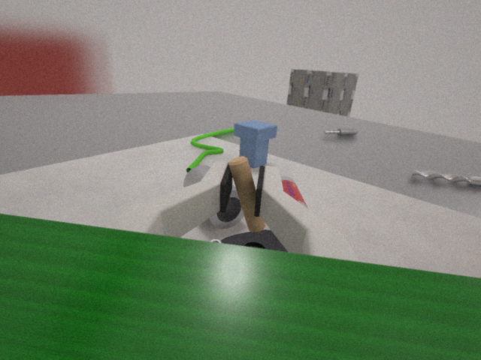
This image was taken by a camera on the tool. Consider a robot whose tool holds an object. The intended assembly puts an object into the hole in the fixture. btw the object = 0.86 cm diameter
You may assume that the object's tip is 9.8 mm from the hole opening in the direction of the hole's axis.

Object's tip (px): (257,228)
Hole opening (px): (254,248)
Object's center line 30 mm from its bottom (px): (241,172)
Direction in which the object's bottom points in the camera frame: [0.26, 0.90, 0.34]
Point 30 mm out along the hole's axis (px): (260,193)
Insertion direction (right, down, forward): [-0.06, 0.92, 0.38]
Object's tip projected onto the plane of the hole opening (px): (255,245)
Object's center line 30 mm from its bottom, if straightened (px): (263,171)

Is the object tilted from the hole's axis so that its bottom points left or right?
Right

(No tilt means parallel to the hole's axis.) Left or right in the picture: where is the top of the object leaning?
Left

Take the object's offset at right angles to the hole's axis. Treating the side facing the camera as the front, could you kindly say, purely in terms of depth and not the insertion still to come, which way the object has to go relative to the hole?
Toward the front
